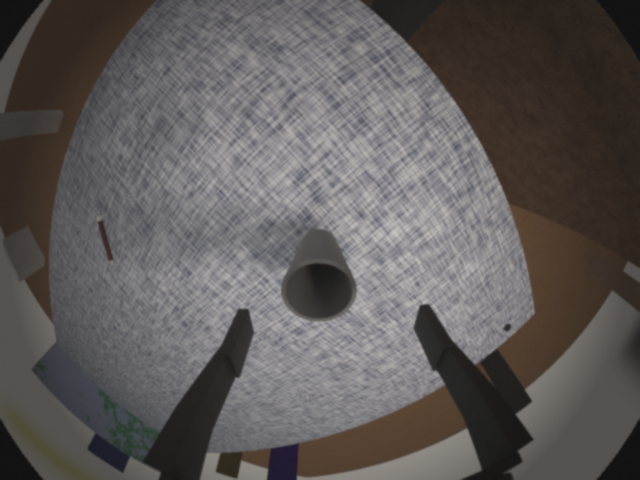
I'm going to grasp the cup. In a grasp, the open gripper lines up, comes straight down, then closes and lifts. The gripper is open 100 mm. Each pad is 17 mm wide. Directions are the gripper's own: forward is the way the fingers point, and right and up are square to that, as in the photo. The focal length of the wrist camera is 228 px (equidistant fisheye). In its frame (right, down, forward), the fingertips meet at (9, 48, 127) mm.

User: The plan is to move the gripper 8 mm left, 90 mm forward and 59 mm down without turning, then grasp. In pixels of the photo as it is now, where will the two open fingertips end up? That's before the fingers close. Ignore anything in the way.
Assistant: (274, 307) and (368, 306)

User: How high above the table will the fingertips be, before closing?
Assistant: 55 mm

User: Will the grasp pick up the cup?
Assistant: No

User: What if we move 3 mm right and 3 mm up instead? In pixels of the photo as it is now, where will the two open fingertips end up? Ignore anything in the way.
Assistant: (255, 318) and (421, 313)

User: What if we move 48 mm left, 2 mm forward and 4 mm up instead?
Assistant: (185, 308) and (339, 315)

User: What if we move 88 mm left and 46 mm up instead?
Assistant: (123, 250) and (260, 251)

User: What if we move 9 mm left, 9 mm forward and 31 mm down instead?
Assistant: (251, 344) and (391, 343)

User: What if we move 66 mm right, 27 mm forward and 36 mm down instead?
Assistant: (353, 332) and (462, 320)

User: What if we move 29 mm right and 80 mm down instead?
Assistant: (307, 392) and (424, 382)

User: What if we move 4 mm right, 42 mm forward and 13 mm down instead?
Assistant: (273, 299) and (399, 296)

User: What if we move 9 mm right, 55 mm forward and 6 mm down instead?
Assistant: (280, 283) and (401, 280)
